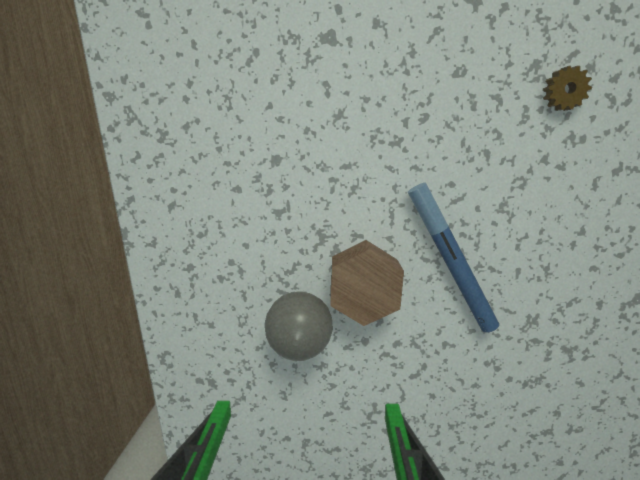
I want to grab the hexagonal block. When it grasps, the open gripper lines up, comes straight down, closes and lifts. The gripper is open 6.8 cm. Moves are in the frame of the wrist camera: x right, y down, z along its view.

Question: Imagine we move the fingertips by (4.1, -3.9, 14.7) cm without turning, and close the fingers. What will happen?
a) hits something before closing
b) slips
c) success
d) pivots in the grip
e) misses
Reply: c

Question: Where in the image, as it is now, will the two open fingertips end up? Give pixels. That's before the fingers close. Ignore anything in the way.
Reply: (322, 282) and (403, 283)
